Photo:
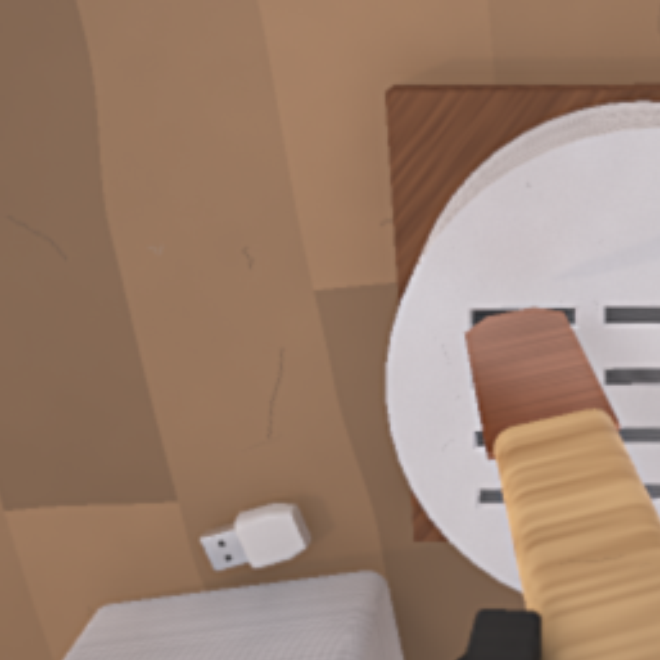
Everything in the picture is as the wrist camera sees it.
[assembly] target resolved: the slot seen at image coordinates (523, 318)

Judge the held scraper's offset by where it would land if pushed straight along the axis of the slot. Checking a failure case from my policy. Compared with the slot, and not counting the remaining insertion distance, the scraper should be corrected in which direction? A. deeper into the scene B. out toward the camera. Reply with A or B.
A

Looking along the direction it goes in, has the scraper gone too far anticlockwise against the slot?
Yes

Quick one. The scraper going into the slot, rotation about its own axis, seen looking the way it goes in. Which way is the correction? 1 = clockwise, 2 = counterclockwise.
1

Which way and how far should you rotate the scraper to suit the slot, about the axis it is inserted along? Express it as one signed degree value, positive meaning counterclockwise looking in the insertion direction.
-9°

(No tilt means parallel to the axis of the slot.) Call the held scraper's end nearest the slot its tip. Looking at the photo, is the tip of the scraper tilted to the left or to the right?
To the left.

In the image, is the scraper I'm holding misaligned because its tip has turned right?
No

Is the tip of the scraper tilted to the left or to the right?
The tip is tilted to the left.

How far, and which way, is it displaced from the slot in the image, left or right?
2.9 mm left

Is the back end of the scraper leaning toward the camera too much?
Yes

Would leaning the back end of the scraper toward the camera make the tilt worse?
Yes
